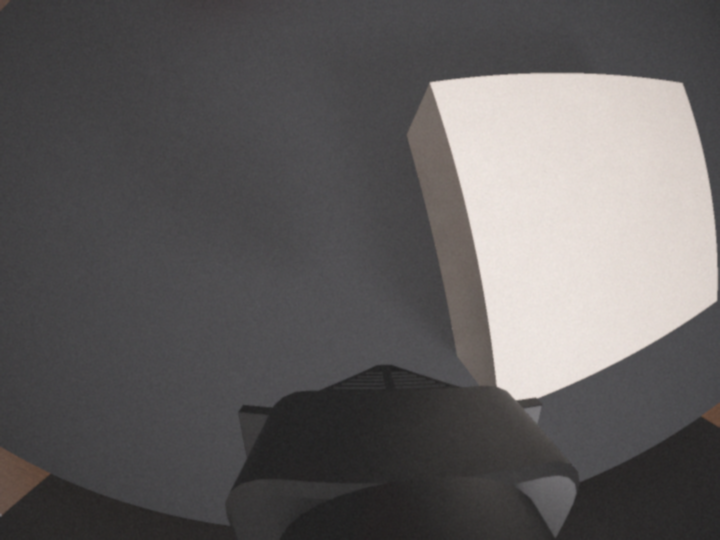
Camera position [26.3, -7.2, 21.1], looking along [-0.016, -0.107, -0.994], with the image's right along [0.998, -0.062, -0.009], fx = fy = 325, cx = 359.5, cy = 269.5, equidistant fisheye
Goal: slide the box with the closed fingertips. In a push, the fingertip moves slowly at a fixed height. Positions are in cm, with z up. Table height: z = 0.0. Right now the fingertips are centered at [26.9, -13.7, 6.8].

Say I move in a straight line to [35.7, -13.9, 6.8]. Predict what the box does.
It slides, and turns counterclockwise by about 15° (seen from above).

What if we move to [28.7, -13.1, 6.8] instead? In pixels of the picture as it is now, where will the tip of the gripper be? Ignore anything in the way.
[422, 358]

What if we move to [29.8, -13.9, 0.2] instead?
[421, 332]

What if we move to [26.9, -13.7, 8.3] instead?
[386, 385]

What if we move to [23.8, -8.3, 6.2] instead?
[312, 262]

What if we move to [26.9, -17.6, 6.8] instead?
[386, 437]

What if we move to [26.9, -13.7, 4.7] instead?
[381, 355]

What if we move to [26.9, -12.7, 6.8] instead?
[383, 353]
